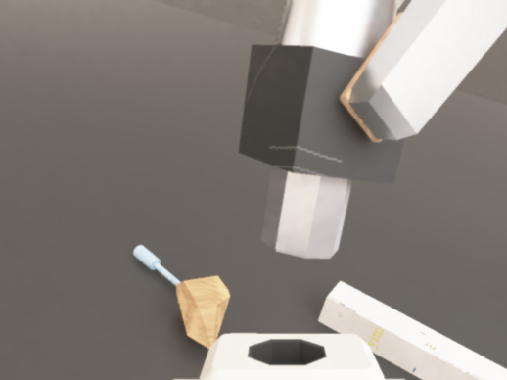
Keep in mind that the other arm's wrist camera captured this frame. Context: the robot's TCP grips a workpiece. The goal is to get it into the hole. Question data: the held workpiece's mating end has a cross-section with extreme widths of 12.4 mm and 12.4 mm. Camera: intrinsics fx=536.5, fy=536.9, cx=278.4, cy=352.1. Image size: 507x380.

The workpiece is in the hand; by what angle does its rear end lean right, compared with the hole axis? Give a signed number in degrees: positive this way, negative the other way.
+9

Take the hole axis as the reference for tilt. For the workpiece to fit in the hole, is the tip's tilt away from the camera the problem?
Yes

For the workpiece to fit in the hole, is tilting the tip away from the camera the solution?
No

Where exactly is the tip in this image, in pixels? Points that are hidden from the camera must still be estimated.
x=299, y=247

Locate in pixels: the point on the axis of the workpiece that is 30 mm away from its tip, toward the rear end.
x=335, y=50

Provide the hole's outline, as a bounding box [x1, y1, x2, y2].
[250, 339, 323, 364]

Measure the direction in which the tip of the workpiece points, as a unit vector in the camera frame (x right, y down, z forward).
[-0.16, 0.89, 0.42]

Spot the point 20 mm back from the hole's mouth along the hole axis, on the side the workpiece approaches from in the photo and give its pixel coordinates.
x=287, y=241

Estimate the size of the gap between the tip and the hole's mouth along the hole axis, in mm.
19.0 mm

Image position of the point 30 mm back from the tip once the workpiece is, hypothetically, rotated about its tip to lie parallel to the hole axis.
x=302, y=49

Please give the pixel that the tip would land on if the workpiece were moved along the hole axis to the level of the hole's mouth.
x=297, y=351
